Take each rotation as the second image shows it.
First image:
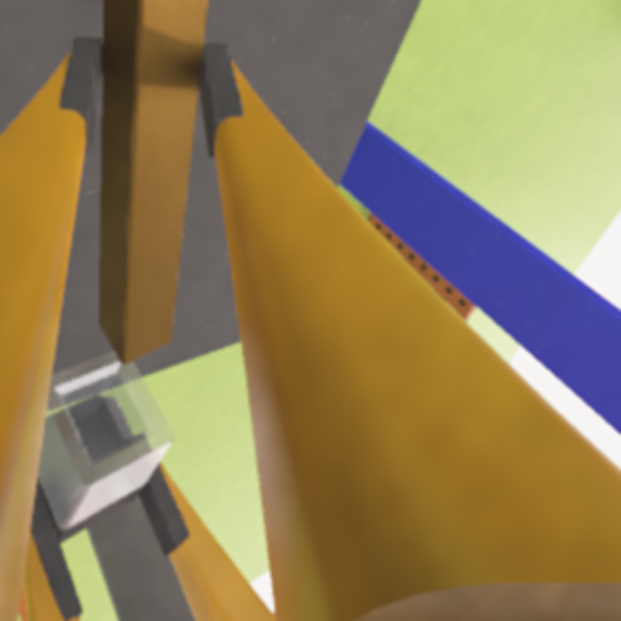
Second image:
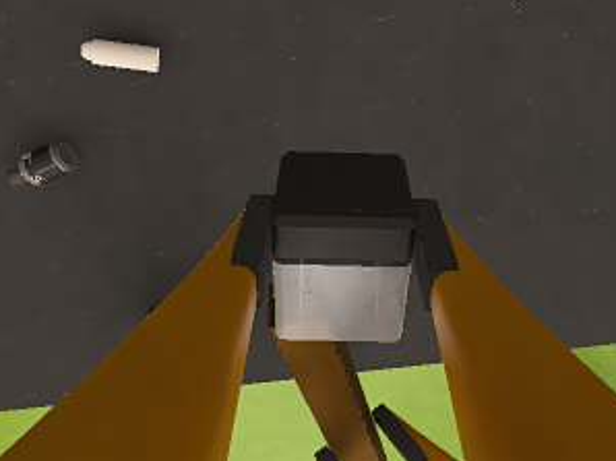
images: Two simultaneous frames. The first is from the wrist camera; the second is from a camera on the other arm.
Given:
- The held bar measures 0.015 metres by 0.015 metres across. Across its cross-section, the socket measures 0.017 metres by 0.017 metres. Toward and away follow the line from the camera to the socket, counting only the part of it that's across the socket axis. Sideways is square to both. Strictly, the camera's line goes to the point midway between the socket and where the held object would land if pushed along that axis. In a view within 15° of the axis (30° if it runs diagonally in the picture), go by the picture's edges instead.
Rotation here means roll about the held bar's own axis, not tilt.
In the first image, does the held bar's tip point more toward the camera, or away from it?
away
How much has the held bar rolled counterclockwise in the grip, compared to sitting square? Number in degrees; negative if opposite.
-30
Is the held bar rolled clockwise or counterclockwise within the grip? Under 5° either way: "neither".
clockwise
